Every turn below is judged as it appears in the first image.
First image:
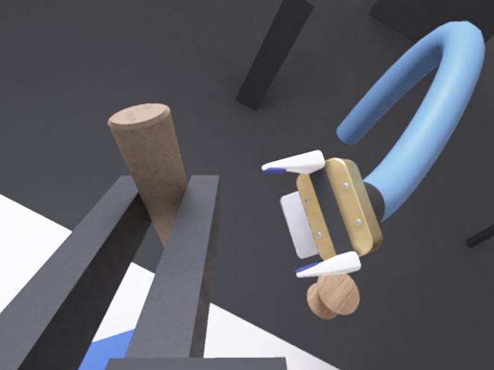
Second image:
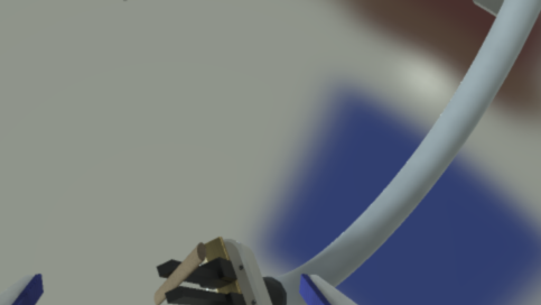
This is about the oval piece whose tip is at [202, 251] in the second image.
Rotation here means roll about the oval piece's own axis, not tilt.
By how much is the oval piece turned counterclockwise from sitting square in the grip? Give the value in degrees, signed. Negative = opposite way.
17
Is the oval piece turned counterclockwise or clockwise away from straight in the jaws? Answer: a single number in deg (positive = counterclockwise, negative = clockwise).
17
